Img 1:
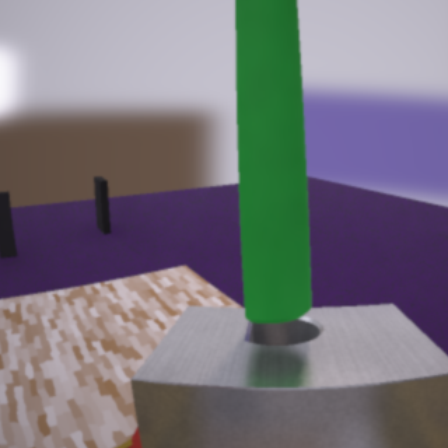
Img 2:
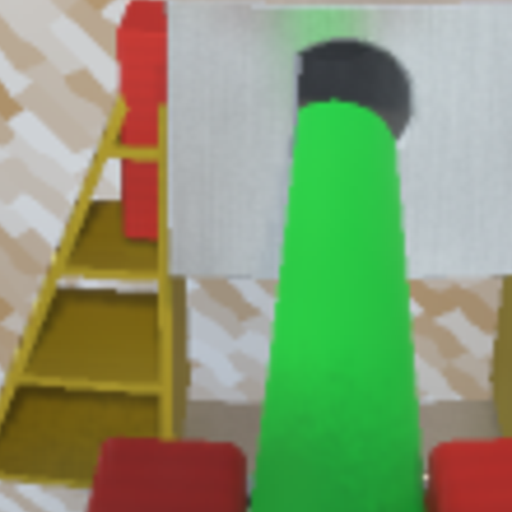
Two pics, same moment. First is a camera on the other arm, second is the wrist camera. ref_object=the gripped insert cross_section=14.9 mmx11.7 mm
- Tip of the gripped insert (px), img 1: (271, 311)
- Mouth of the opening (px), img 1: (277, 327)
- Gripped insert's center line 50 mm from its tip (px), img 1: (261, 46)
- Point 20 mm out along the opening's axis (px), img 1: (277, 229)
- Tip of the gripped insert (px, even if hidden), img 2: (333, 155)
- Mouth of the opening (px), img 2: (342, 107)
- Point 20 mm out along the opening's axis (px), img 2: (348, 174)
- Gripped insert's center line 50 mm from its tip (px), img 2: (324, 388)
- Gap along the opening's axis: 4.9 mm
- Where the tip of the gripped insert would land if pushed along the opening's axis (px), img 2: (332, 139)
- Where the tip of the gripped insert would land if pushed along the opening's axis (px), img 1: (271, 335)
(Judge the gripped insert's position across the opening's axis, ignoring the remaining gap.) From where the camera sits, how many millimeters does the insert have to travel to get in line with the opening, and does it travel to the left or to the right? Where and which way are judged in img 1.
1.1 mm, to the right
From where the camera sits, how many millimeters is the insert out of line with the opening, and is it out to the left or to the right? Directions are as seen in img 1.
1.1 mm, to the left
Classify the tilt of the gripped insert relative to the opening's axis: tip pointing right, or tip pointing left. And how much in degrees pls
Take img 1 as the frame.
Right, 2 degrees
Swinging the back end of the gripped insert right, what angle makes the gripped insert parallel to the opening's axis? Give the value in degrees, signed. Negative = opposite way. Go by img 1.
2
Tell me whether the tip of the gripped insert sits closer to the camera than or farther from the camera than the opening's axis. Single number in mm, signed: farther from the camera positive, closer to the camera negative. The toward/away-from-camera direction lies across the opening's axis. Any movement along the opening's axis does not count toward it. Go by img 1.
-4.3
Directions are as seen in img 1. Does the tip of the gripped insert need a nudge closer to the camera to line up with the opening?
No
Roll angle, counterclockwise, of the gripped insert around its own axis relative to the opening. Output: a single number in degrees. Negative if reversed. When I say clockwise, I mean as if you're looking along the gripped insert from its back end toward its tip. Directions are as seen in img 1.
0
